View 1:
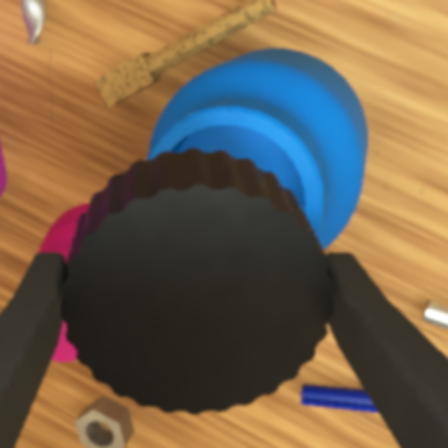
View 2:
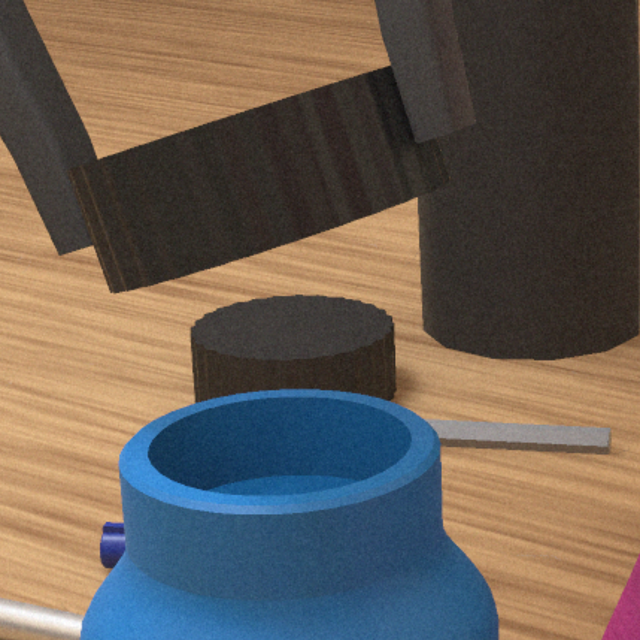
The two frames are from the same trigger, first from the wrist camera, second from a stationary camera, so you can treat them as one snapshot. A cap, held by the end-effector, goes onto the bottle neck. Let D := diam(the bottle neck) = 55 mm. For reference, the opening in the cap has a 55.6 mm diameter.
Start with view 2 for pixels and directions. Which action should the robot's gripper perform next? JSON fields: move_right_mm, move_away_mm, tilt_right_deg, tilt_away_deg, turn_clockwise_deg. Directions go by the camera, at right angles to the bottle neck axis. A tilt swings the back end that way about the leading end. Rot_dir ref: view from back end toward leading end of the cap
{"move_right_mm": -2.2, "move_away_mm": -4.5, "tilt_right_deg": 16, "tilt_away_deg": -13, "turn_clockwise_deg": 0}
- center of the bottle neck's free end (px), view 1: (227, 202)
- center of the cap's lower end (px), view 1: (191, 263)
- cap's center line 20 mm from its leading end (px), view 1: (196, 309)
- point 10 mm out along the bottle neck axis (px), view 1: (219, 212)
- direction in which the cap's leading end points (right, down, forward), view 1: [0.00, -0.49, 0.87]
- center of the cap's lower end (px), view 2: (282, 235)
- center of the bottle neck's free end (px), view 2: (280, 443)
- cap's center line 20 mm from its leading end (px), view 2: (242, 121)
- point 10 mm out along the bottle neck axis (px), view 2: (277, 388)
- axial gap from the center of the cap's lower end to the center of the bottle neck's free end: 35.6 mm
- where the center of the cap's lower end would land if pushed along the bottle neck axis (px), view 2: (292, 432)
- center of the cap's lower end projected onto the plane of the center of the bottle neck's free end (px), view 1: (224, 217)
